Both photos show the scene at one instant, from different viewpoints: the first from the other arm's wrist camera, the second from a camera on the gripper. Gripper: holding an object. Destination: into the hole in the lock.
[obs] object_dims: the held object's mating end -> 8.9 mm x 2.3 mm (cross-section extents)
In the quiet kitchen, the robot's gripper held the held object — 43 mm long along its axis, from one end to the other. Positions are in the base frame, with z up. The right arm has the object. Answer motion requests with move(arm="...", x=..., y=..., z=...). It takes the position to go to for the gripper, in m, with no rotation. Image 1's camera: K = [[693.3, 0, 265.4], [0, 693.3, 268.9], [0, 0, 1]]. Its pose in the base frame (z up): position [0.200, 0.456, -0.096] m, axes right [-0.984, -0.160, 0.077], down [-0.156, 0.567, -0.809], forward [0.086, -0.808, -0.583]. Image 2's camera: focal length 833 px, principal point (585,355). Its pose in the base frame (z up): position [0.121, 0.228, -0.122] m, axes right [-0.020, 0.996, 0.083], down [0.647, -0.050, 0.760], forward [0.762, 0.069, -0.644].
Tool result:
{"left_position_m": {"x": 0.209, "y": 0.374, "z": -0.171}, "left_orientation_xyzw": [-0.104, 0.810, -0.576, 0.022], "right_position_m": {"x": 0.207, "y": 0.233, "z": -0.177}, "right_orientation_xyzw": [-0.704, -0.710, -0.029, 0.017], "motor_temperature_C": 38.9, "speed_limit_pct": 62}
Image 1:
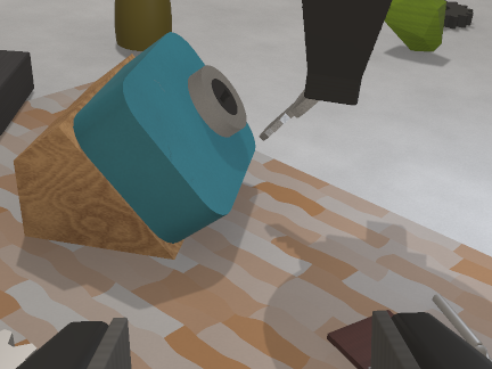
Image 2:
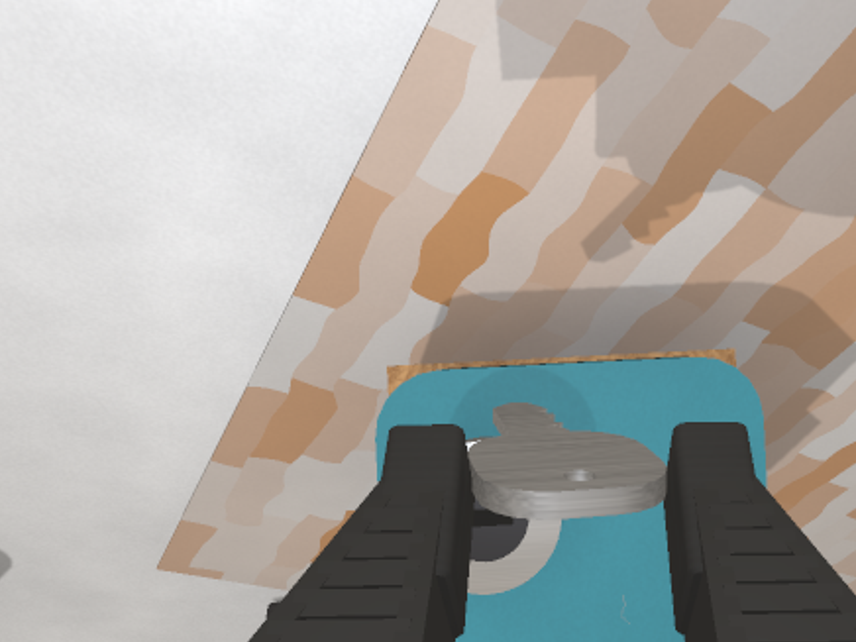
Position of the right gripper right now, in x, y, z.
{"x": 0.207, "y": 0.233, "z": -0.177}

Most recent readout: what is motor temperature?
38.9 C

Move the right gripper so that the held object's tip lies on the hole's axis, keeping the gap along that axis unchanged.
move(arm="right", x=0.219, y=0.227, z=-0.163)
